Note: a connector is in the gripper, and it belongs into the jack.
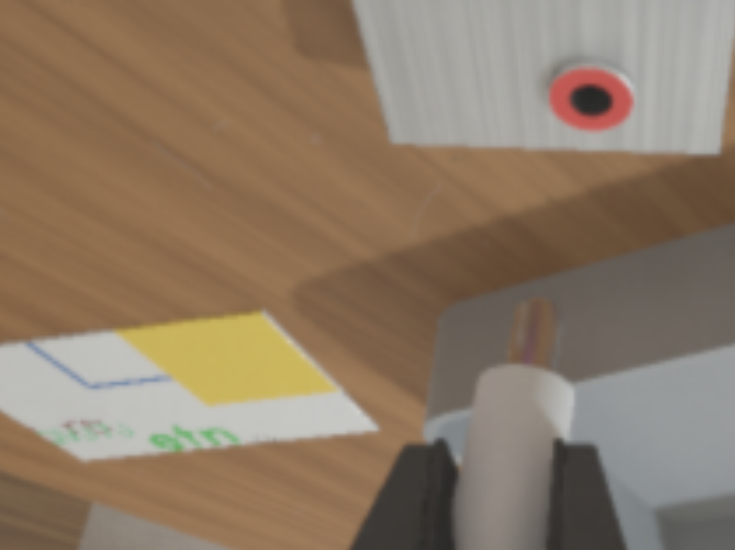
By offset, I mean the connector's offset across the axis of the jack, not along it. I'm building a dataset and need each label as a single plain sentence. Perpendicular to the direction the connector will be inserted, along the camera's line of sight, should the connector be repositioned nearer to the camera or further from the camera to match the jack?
It should be repositioned further from the camera.
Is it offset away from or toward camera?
Toward
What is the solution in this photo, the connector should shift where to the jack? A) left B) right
B
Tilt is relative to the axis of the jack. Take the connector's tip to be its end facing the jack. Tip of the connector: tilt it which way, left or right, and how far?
4° to the left
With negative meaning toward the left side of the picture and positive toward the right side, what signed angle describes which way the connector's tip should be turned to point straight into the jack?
-4°
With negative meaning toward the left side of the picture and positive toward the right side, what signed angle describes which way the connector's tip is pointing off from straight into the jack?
+4°
